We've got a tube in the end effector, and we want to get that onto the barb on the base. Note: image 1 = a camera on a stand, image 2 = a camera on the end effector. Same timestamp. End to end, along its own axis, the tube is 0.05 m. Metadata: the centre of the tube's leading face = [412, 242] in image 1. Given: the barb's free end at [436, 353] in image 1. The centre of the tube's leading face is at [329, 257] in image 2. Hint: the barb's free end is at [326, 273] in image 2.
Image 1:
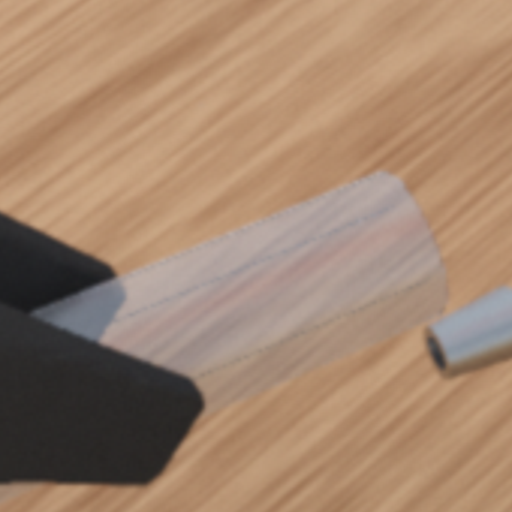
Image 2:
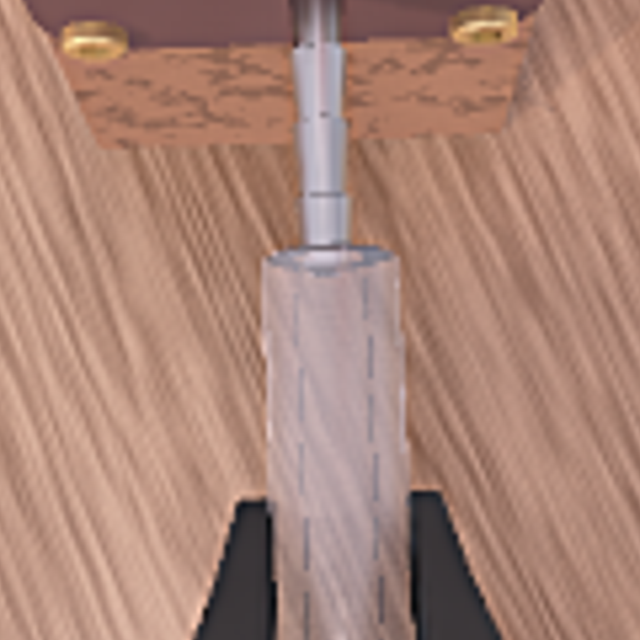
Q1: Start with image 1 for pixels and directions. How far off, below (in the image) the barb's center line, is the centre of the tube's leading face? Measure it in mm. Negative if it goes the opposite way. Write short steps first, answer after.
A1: Leading end at [412, 242], barb at [436, 353]
Gap along the axis ≈ 1.1 mm
Pushed straight on, it lands at [426, 237]
Its miss has a component of 111.3 px toward the top of the picture
Scale that way ≈ 14.23 px/mm
Offset = 111.3 / 14.23 = 7.8 mm
Answer: -7.8
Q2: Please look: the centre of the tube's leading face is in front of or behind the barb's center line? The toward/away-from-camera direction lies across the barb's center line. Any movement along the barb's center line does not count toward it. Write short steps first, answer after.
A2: Image 1: leading end at [412, 242], barb at [436, 353]
Image 2: leading end at [329, 257], barb at [326, 273]
Let g be the gap along the axis, d the offset away from image 1's camera, and s the offset downward in image 1
s ≈ -7.8 mm
In image 1 it looks -1.5 mm out along the axis: 0.95 g + 0.3 d = -1.5
In image 2 it looks 0.3 mm across the axis (right is positive): -0.71 d + 0.7 s = 0.3
Solving: g = 1.0 mm, d = -8.1 mm
Answer: in front
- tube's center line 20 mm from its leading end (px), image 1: [151, 351]
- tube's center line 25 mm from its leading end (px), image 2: [342, 568]
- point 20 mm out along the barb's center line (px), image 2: [335, 502]
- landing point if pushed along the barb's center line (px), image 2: [329, 244]
